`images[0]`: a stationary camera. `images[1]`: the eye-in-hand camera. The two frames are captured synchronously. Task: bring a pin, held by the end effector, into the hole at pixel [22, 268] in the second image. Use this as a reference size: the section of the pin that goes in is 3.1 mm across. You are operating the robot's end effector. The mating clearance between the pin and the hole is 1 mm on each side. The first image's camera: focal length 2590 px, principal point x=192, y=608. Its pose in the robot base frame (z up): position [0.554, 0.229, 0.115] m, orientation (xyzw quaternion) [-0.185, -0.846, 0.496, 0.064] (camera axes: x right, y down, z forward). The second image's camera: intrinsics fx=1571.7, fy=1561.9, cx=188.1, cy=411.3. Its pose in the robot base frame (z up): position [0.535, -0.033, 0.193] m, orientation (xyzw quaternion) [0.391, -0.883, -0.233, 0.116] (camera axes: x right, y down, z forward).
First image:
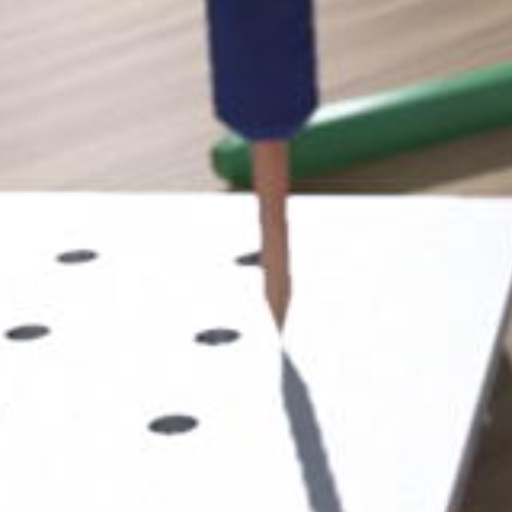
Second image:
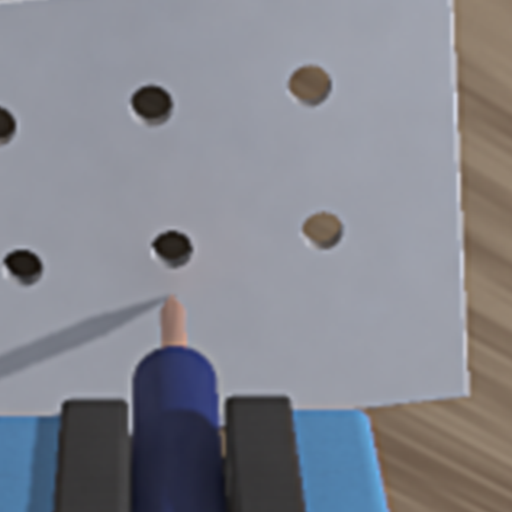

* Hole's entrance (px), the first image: x=173, y=424
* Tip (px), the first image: x=281, y=340
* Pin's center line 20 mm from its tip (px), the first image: x=268, y=136
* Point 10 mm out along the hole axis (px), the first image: x=164, y=320
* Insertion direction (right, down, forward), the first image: [0.08, 0.86, 0.50]
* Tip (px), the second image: x=172, y=296
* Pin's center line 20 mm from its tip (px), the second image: x=174, y=372
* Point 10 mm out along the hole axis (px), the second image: x=16, y=303
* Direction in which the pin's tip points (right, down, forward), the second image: [-0.02, -0.50, 0.86]
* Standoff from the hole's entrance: 0.2 mm
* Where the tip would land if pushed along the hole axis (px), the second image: x=172, y=295
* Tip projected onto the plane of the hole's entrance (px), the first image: x=281, y=341

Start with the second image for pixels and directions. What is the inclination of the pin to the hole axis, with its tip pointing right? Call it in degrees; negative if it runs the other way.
0

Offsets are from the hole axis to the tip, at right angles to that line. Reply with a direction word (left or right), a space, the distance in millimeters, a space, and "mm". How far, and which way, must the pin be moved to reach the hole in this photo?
left 18.8 mm

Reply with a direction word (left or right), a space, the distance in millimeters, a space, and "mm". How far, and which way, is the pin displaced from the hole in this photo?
right 18.8 mm

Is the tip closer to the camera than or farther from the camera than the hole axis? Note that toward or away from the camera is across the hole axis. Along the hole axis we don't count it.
Farther

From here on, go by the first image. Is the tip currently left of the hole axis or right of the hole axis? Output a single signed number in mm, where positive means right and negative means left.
10.4
